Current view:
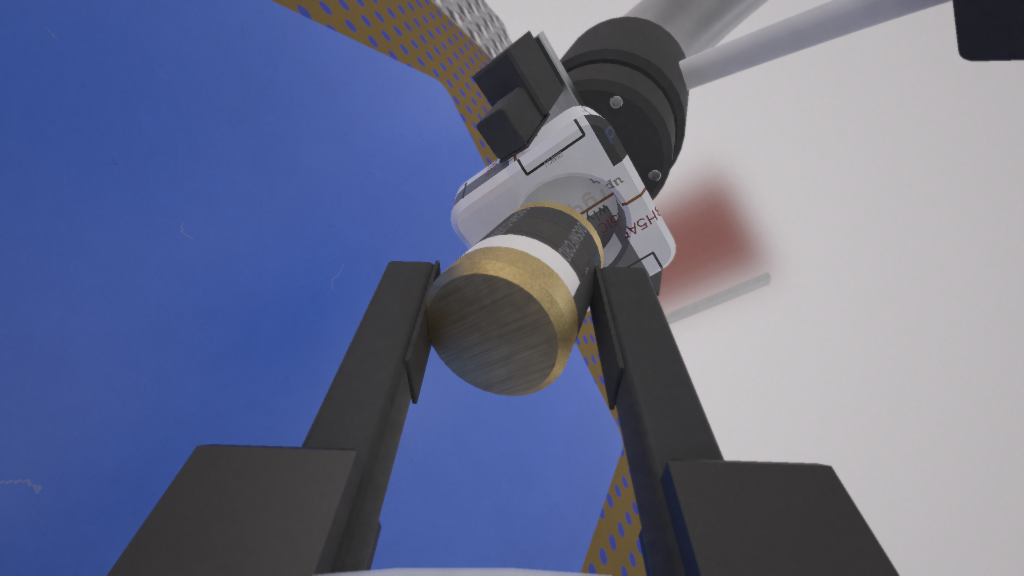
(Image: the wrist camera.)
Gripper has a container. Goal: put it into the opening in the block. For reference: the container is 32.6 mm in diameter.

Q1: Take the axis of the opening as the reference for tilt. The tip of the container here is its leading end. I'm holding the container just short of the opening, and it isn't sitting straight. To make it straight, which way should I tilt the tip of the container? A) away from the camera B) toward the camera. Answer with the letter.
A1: B

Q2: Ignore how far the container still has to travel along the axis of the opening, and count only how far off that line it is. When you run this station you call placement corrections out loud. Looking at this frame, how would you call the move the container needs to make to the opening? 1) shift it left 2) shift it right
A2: 2

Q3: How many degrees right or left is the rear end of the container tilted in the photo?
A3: 18° left.
